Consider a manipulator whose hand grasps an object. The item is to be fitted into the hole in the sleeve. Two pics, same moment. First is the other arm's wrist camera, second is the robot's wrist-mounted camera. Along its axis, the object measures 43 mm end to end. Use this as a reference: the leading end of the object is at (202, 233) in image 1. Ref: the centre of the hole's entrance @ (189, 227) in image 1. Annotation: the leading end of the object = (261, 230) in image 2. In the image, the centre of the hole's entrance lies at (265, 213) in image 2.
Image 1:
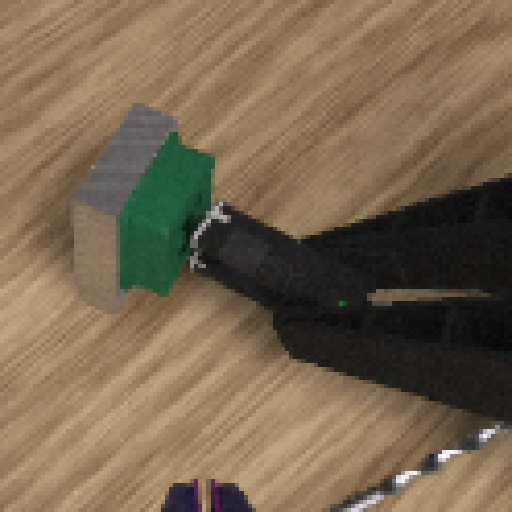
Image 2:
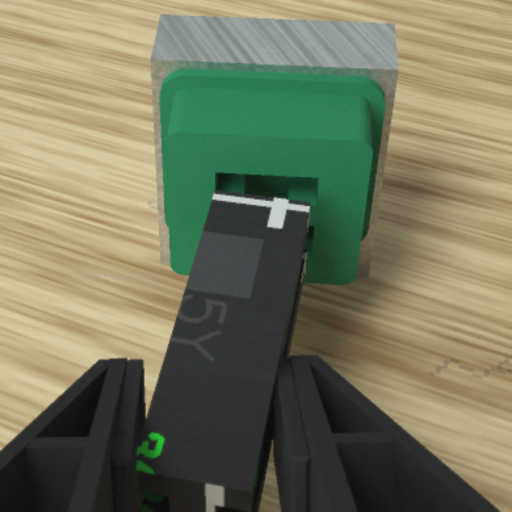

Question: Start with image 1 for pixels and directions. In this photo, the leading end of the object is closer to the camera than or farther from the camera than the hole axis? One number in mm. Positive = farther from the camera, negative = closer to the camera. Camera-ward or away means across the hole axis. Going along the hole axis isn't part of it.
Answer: -0.2

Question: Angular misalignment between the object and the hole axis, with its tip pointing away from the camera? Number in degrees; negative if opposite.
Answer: +3

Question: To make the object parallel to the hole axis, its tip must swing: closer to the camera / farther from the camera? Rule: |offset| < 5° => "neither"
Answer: neither

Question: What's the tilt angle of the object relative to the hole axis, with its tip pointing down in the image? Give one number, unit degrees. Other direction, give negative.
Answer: -6

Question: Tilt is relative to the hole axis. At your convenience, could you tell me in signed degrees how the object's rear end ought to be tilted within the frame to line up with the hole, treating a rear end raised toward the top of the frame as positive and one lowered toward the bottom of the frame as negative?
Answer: +6°

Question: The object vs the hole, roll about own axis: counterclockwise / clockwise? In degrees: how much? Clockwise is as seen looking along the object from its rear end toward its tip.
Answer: 1° counterclockwise
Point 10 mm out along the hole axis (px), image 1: (227, 241)
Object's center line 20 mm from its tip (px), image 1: (274, 270)
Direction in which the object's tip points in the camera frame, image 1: [-0.84, -0.46, 0.28]
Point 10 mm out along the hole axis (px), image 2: (261, 265)
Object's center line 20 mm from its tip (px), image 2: (233, 344)
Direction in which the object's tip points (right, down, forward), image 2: [0.23, -0.67, 0.70]
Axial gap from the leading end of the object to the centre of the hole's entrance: 3.4 mm
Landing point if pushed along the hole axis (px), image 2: (262, 213)
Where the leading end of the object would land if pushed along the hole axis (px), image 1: (189, 228)
